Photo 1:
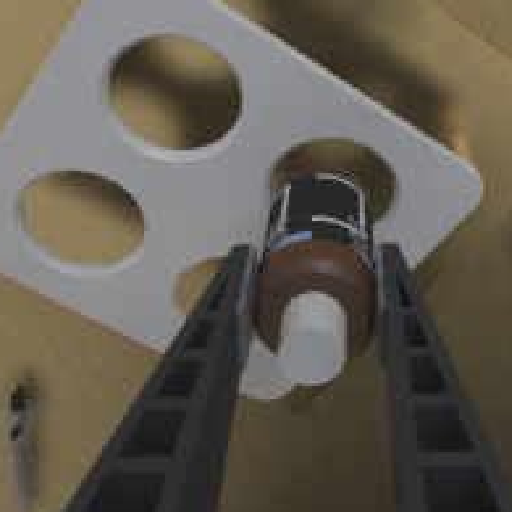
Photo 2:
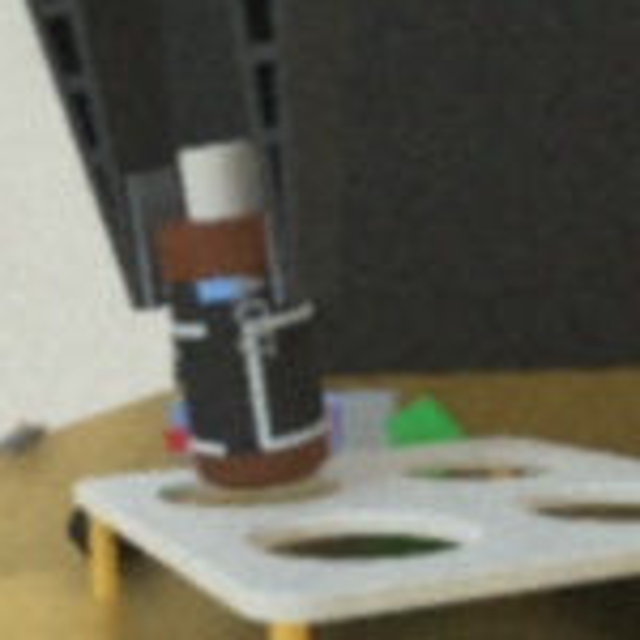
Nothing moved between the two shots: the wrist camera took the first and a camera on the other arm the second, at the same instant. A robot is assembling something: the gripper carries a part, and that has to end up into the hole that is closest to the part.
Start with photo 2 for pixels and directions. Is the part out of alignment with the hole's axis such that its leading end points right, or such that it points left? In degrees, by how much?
6° right
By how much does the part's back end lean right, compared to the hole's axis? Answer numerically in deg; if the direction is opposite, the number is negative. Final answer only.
-6
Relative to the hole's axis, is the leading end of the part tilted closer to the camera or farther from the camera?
farther
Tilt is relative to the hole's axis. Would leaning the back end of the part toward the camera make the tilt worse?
Yes
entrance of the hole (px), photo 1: (331, 195)
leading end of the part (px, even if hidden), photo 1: (321, 206)
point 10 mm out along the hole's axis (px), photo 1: (330, 218)
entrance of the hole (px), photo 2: (251, 489)
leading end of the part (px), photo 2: (264, 471)
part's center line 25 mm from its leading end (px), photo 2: (246, 347)
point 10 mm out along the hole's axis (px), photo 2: (249, 439)
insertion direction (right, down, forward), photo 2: [0.04, 0.99, 0.15]
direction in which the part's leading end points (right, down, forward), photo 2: [0.14, 0.95, 0.29]
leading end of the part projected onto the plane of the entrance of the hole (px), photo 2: (265, 489)
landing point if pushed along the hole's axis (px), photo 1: (322, 198)
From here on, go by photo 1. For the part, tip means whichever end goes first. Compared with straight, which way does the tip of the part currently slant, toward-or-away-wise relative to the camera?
Away from the camera
